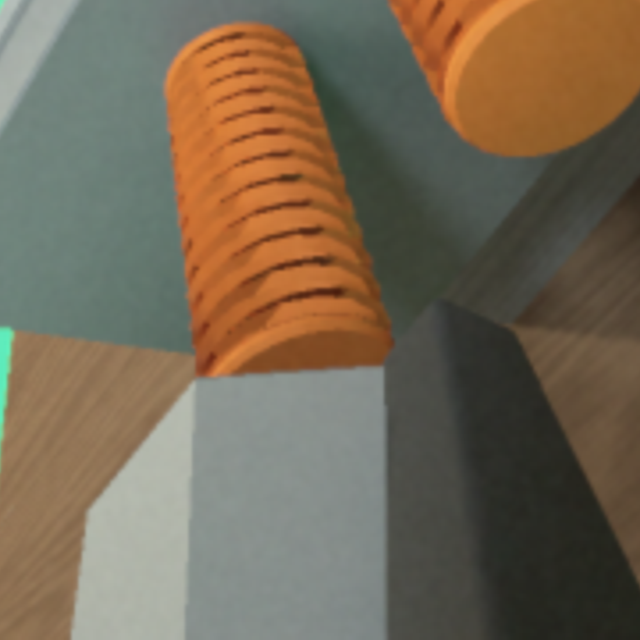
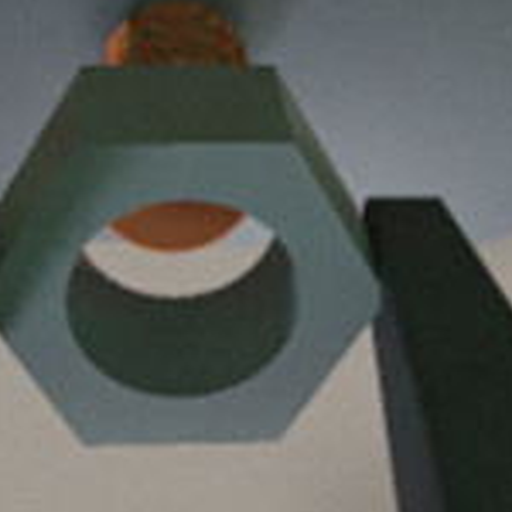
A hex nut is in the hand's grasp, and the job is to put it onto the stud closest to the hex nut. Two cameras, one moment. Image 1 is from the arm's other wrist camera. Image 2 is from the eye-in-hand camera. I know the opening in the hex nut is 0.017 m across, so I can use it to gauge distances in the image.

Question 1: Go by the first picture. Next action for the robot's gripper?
Tilt the hex nut's tail end 9 deg right and 3 deg away from the camera, pivoting on its leading end. Shift the hex nut 1.1 mm right. Then slide it straight on.

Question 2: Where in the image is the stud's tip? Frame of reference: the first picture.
(304, 394)

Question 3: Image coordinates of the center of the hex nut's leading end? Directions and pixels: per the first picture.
(307, 488)

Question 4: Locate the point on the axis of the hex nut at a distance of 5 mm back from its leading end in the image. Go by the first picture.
(314, 582)

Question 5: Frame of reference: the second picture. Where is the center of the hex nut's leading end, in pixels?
(176, 208)

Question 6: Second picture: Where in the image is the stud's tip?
(171, 172)

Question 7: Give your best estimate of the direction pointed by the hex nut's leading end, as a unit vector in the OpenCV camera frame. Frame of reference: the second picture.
[-0.05, -0.43, 0.90]

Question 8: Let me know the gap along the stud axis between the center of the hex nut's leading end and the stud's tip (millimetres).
5.8 mm

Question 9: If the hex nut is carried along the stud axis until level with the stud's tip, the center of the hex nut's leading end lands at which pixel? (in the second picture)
(177, 183)

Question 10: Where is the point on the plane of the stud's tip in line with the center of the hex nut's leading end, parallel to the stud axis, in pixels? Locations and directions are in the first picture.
(289, 397)

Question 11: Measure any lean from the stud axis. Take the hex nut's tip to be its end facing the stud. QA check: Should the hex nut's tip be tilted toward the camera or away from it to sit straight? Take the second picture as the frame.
The tip should be tilted 9° away from the camera.

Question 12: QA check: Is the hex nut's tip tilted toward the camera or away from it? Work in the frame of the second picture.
The tip is tilted 9° toward the camera.
